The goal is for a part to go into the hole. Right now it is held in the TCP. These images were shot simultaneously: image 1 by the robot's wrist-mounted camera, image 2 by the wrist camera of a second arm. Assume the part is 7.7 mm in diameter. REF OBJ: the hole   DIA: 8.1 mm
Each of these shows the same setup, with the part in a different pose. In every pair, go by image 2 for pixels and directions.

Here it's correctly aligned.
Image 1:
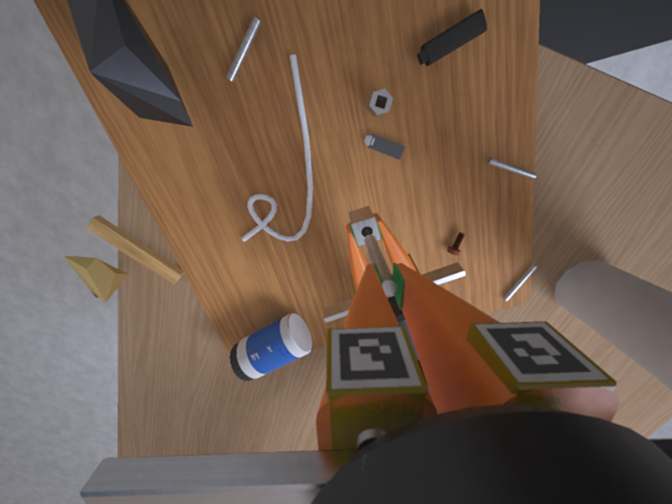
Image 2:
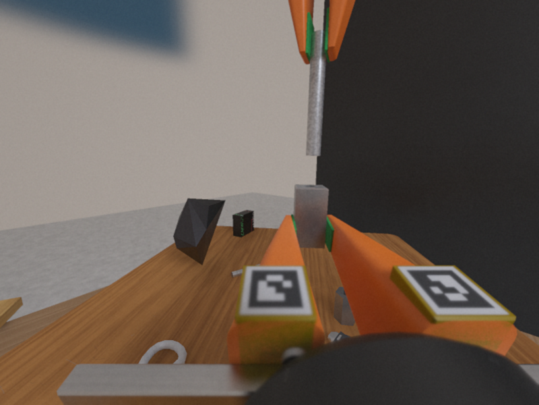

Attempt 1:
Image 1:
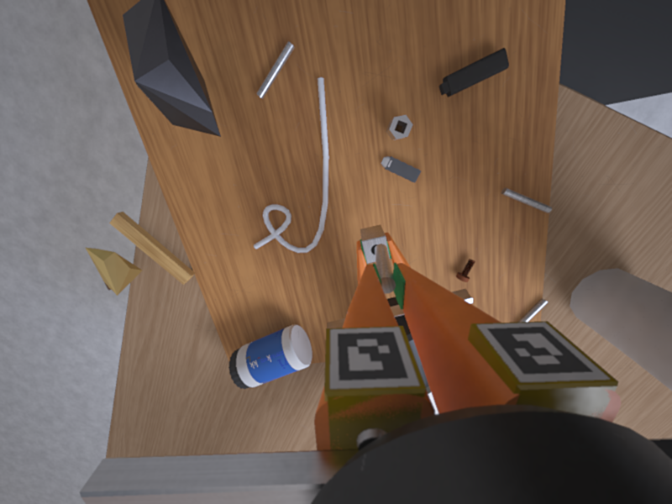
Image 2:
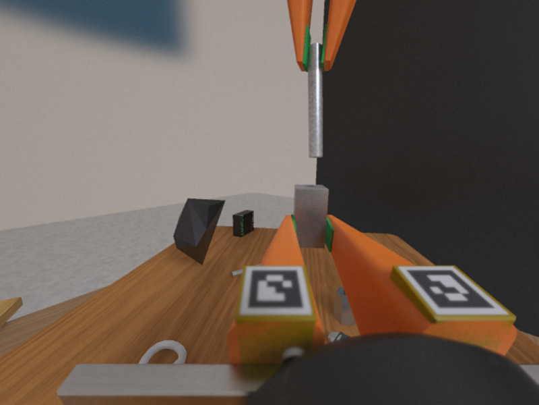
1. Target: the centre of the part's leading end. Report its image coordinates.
(315, 157)
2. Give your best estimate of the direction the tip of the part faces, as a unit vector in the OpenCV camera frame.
[0.03, 0.99, 0.11]

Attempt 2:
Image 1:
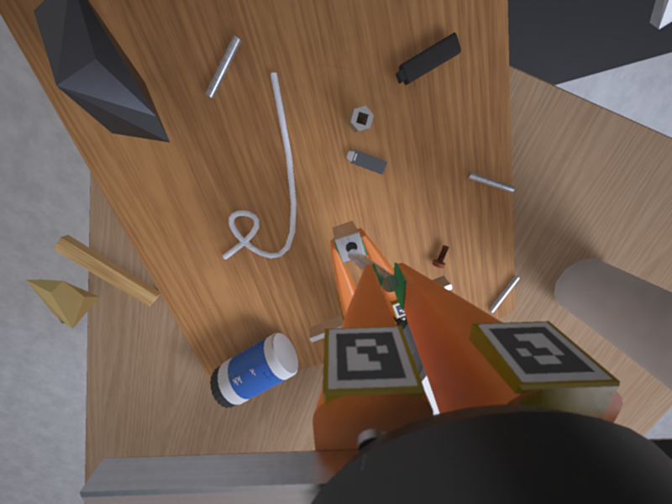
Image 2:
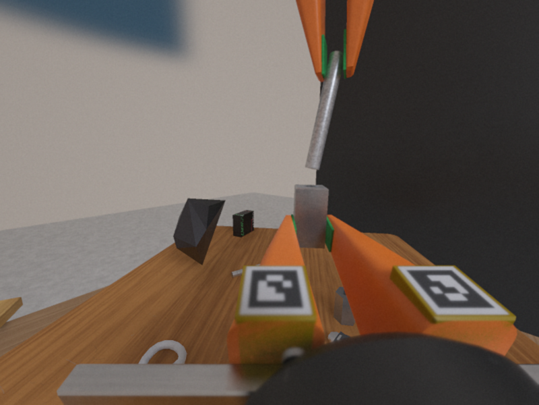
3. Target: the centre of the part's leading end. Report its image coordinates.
(311, 168)
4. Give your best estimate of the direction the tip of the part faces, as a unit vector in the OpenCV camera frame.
[-0.20, 0.97, 0.11]

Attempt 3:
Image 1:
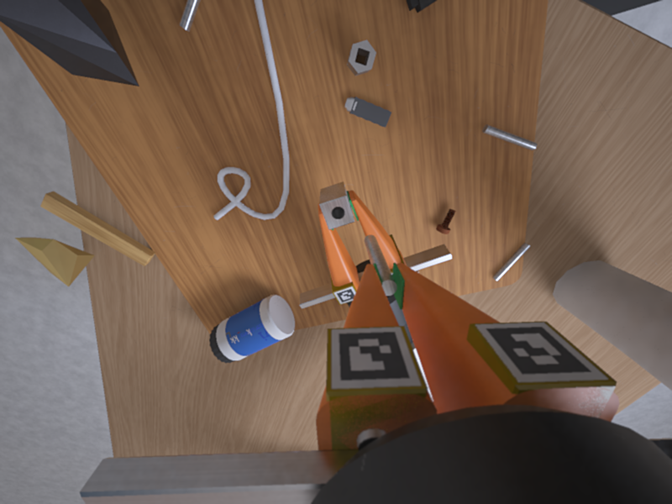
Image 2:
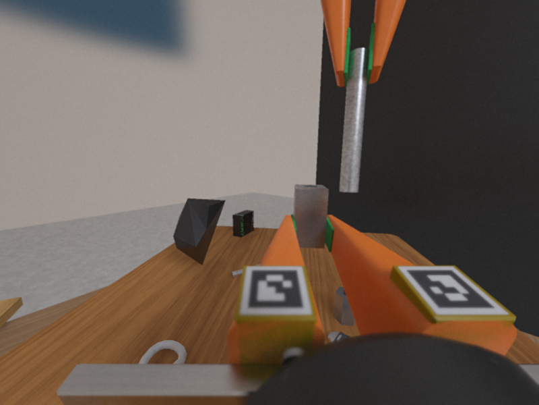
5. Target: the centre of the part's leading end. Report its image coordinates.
(348, 191)
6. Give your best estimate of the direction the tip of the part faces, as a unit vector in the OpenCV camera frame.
[-0.04, 0.99, 0.09]

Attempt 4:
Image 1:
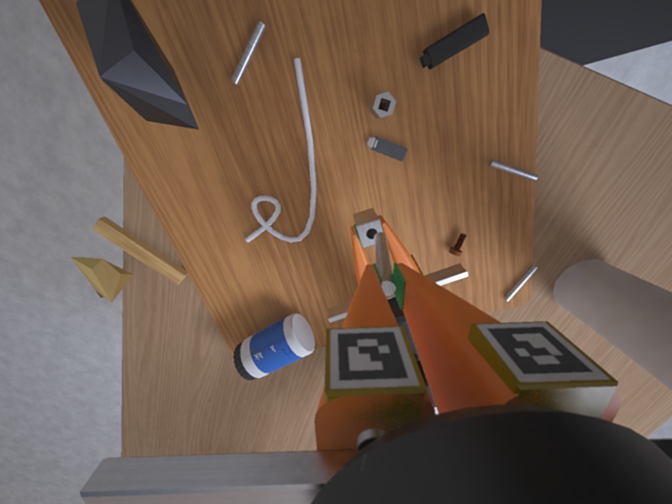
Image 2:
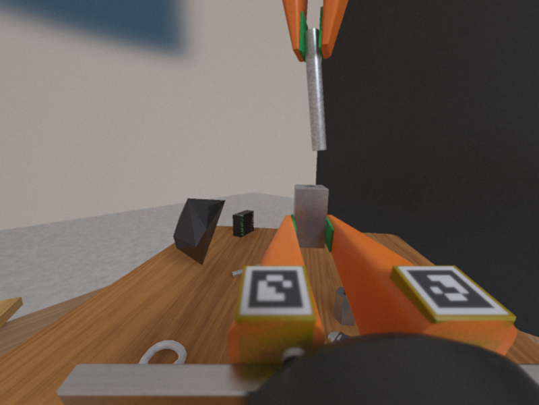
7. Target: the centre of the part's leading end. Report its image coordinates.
(319, 150)
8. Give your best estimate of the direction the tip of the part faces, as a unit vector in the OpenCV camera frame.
[0.11, 0.98, 0.18]
